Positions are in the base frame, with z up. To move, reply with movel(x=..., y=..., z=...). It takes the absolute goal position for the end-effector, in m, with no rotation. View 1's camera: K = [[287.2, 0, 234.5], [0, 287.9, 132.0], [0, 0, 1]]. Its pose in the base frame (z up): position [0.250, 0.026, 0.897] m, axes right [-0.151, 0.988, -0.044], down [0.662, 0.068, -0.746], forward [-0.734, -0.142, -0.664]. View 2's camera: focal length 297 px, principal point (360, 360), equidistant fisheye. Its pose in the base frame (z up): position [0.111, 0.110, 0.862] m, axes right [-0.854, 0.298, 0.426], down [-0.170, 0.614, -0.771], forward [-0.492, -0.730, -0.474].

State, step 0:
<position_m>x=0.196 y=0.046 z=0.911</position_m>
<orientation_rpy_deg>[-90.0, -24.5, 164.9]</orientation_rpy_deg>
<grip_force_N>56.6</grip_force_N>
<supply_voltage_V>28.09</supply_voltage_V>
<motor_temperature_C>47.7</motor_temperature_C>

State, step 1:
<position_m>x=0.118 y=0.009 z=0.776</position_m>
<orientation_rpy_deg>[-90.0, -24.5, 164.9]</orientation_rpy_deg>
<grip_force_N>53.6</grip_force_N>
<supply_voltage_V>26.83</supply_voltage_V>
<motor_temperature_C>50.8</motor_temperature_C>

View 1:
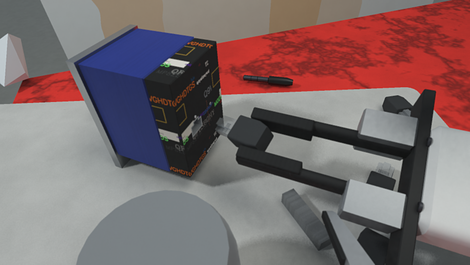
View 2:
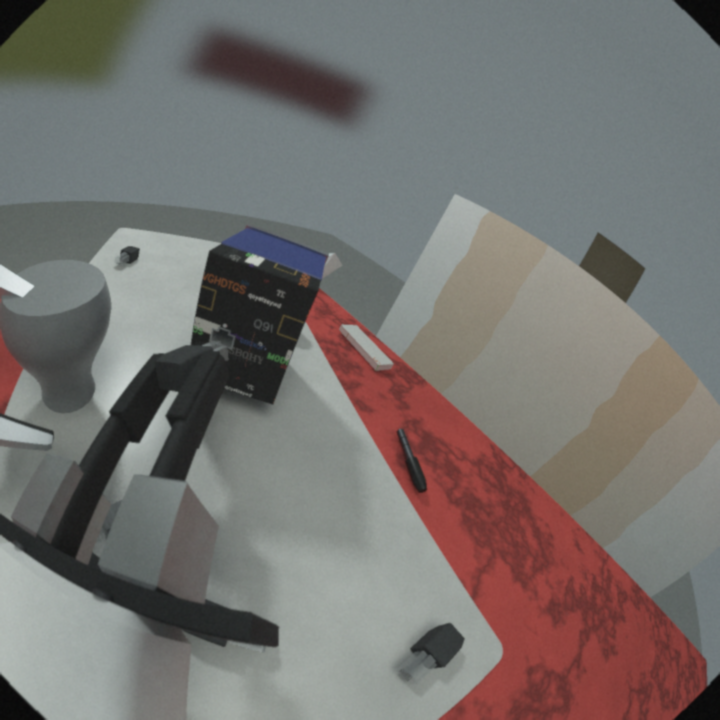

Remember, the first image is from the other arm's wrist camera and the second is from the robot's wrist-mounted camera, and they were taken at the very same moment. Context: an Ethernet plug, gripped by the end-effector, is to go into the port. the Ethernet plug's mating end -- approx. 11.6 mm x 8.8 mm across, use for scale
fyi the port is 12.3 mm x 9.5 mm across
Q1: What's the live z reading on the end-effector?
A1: 0.776 m

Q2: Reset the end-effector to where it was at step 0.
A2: movel(x=0.196, y=0.046, z=0.911)

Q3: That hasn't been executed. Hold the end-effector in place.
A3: movel(x=0.118, y=0.009, z=0.776)
